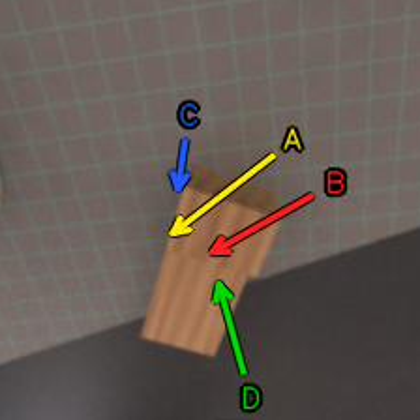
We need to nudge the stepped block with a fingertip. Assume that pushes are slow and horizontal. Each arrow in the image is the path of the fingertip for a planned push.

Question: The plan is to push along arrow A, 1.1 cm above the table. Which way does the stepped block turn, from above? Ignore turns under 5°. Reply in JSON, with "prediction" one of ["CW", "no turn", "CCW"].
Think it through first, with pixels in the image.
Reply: The push goes from (273, 155) to (173, 233).
In the image, it goes mostly left.
The center of mass is at (210, 255).
The push's line passes above the center of mass.
Pushing left, above the center of mass, turns it counterclockwise.
Answer: {"prediction": "CCW"}
